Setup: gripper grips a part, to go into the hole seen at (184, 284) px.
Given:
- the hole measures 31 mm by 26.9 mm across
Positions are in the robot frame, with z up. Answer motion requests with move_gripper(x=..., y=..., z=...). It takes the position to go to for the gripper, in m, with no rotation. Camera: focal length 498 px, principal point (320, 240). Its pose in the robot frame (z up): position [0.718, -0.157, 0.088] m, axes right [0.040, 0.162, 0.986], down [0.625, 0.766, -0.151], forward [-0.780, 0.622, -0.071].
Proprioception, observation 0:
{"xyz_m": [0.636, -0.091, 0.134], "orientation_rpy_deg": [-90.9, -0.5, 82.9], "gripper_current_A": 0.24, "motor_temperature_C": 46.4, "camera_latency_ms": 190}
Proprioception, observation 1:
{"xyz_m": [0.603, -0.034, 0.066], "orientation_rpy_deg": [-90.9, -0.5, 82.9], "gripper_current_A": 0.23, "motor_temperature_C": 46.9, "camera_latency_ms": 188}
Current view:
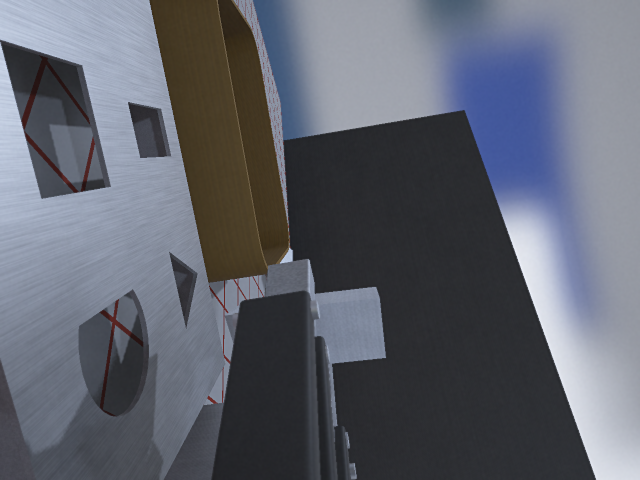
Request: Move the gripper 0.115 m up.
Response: move_gripper(x=0.603, y=-0.034, z=0.181)

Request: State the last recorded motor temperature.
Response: 46.9 C

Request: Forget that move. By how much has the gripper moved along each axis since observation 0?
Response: [-0.033, 0.057, -0.068]

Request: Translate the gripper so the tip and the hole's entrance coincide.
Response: move_gripper(x=0.570, y=-0.028, z=0.040)
